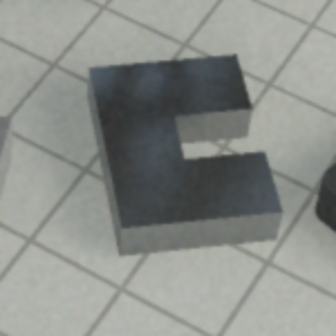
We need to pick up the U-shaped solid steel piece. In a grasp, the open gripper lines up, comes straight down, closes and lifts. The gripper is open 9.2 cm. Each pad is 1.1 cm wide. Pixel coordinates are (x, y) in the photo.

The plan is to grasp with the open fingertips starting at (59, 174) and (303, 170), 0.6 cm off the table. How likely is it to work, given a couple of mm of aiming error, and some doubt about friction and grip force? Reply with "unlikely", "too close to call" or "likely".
likely
